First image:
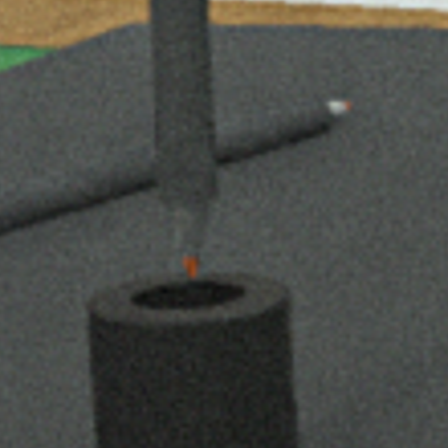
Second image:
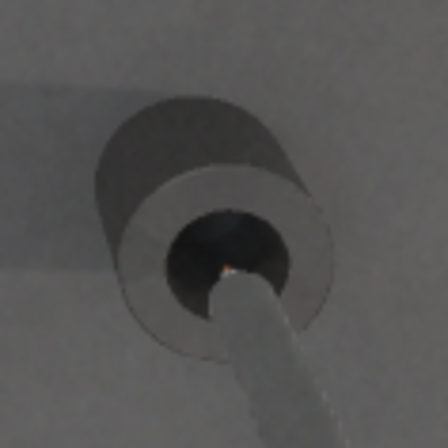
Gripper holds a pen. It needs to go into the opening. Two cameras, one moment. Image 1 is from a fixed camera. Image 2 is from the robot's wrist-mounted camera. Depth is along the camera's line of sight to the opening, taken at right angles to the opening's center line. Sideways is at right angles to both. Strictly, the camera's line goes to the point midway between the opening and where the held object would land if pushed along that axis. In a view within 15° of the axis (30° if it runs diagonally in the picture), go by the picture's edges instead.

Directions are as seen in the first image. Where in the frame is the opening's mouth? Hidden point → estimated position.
(187, 295)

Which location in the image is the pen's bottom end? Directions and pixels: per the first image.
(192, 276)

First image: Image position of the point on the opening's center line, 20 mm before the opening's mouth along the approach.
(177, 127)

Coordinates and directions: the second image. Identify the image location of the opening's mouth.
(227, 267)

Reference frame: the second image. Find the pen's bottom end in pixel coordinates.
(226, 270)

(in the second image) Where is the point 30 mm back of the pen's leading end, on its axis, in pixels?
(280, 388)

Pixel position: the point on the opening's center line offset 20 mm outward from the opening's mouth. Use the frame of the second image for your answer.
(260, 342)

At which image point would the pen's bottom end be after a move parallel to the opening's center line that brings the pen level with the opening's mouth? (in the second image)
(223, 262)

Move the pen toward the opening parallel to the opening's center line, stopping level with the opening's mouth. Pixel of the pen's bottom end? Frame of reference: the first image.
(193, 294)

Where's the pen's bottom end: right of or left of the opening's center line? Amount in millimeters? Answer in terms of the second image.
left, 0.3 mm
